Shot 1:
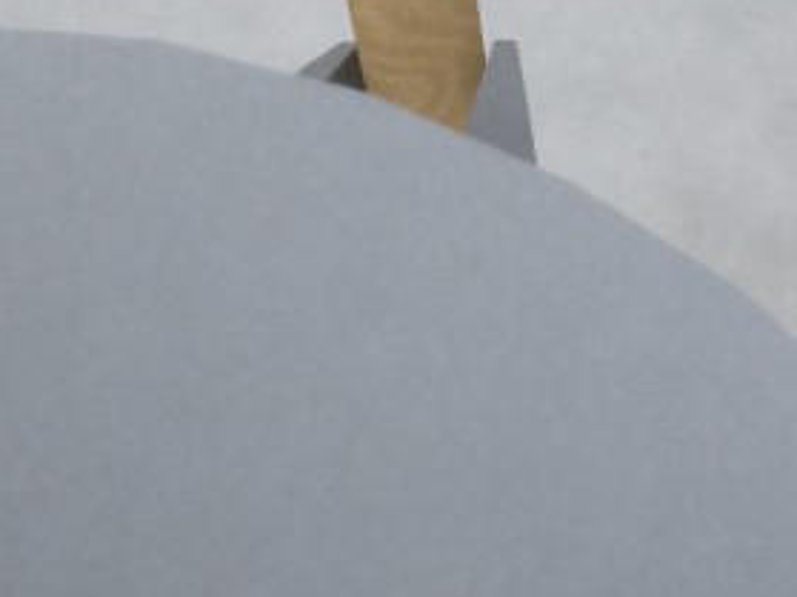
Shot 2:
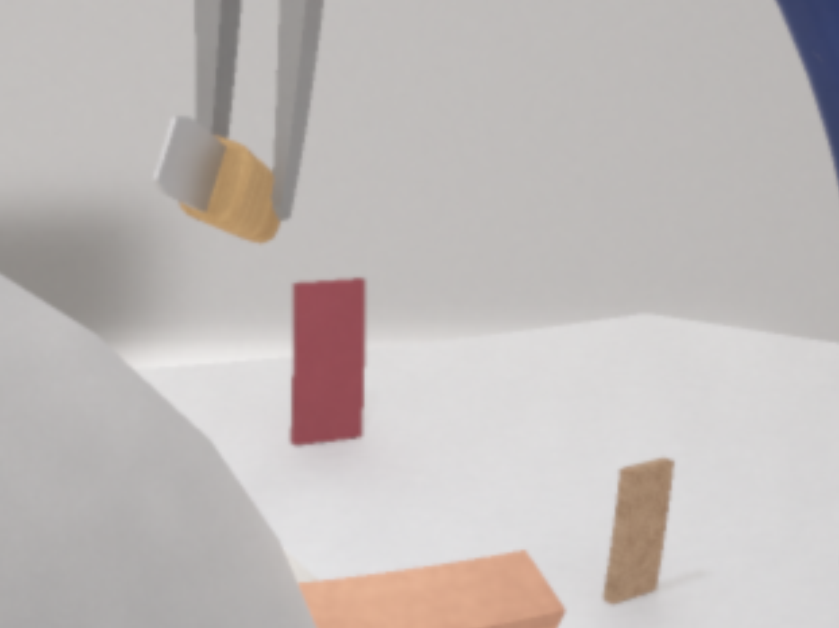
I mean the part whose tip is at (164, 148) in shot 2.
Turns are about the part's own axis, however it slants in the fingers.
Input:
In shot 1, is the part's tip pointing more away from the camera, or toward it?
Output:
away

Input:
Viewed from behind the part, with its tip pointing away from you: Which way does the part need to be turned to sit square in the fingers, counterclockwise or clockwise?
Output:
clockwise

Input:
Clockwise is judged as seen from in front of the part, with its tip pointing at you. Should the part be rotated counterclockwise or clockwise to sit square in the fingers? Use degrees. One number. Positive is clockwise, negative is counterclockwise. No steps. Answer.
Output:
-17.8
